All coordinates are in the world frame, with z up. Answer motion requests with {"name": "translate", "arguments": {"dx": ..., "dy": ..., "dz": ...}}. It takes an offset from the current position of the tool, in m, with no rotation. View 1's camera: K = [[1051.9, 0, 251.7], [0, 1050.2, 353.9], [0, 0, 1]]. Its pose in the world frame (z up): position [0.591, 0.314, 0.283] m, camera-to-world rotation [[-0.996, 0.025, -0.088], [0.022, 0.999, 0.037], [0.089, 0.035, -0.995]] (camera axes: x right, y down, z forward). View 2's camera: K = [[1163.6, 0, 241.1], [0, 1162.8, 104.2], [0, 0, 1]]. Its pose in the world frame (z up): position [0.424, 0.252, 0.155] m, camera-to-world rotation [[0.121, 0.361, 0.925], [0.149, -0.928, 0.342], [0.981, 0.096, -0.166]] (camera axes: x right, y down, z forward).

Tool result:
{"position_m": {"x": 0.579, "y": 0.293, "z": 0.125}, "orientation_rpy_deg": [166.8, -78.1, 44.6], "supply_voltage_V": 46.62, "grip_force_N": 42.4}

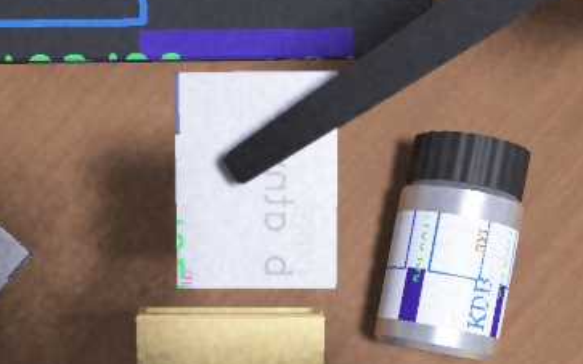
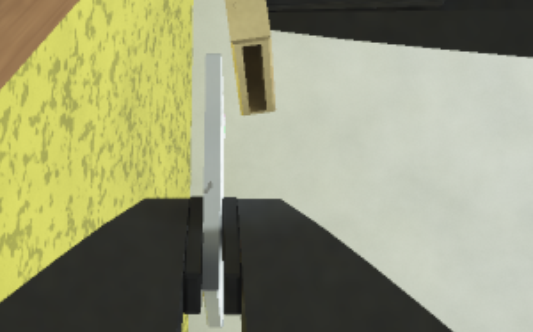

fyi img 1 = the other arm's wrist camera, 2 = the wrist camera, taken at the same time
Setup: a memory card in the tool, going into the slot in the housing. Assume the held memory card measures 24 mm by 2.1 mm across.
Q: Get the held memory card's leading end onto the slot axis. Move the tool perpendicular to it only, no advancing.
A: {"name": "translate", "arguments": {"dx": 0.004, "dy": 0.001, "dz": 0.005}}
